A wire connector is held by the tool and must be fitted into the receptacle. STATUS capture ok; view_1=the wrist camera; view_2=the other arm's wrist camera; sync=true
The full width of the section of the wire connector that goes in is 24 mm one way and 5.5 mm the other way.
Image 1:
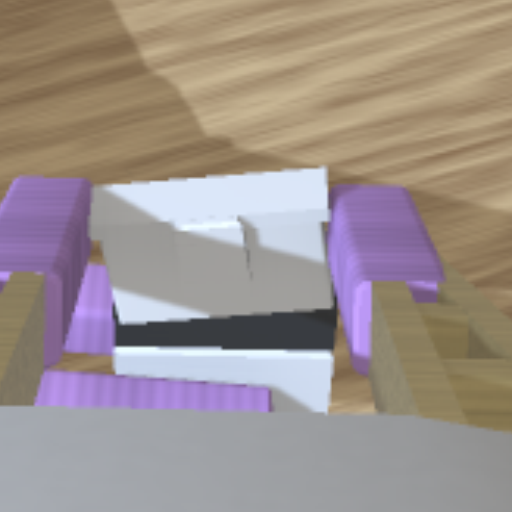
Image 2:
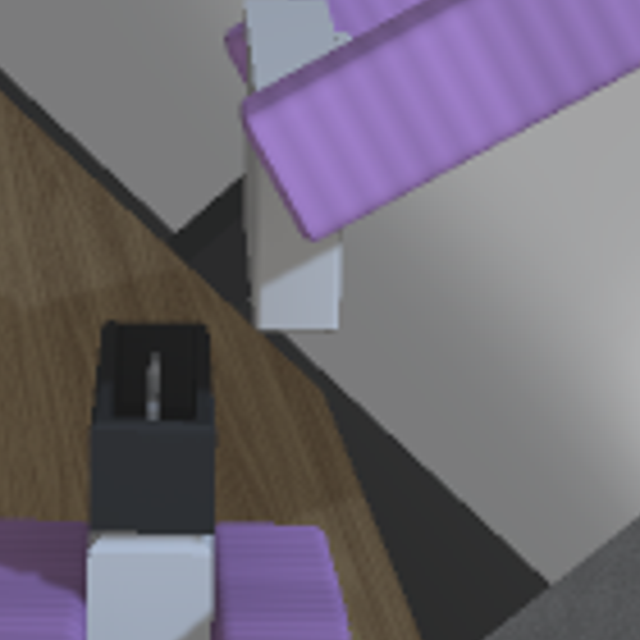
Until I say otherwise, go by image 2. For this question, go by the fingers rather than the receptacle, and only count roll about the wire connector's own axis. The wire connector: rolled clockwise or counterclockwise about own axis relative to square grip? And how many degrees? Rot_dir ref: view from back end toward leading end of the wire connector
0 degrees

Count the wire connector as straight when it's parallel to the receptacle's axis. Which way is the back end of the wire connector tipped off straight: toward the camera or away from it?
The back end is tipped toward the camera.

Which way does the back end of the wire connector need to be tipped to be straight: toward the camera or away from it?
The back end needs to be tipped away from the camera.

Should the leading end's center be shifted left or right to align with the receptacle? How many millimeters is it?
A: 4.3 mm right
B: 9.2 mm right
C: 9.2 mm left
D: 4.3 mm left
C

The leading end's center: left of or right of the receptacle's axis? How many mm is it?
Right, 9.2 mm

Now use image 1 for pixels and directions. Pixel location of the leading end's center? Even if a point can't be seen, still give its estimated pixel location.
[226, 298]

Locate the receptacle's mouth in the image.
[225, 281]

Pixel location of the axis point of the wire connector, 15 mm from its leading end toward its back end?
[209, 204]

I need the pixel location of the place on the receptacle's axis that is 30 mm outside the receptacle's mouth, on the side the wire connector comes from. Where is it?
[232, 95]

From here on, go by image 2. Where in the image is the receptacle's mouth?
[154, 368]

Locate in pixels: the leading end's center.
[287, 265]

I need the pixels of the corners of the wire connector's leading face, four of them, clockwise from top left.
[243, 206], [315, 207], [338, 334], [254, 333]

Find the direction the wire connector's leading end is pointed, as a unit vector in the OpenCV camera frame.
[-0.01, 0.94, 0.34]

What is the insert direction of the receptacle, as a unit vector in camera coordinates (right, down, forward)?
[-0.02, 0.98, 0.20]

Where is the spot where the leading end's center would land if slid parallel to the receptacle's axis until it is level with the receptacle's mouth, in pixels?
[284, 371]

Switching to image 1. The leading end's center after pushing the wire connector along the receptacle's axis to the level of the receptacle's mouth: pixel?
[224, 343]
